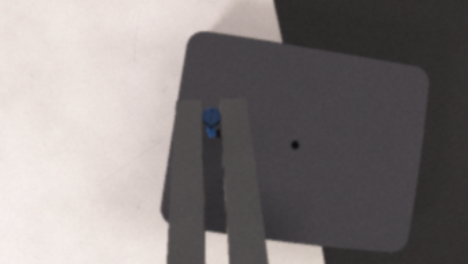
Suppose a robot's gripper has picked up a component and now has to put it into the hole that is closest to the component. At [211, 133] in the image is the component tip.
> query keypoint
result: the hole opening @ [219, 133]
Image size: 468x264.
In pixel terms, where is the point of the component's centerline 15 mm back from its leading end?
[211, 124]
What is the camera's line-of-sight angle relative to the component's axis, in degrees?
12
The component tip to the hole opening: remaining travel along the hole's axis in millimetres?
Hard to tell when looking along the axis: roughly 34 to 57 mm. A side view would settle it.
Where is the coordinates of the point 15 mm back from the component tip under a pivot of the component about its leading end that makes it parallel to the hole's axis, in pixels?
[211, 132]
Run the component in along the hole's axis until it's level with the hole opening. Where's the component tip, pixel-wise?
[211, 135]
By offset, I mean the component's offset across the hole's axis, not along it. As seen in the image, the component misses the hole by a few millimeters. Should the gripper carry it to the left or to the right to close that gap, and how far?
To the right, 3 mm
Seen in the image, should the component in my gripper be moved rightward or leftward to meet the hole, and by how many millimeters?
Rightward, 3 mm
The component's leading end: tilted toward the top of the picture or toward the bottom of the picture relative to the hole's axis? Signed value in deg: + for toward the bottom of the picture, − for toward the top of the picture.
10
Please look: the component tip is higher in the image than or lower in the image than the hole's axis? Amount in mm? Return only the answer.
1 mm lower
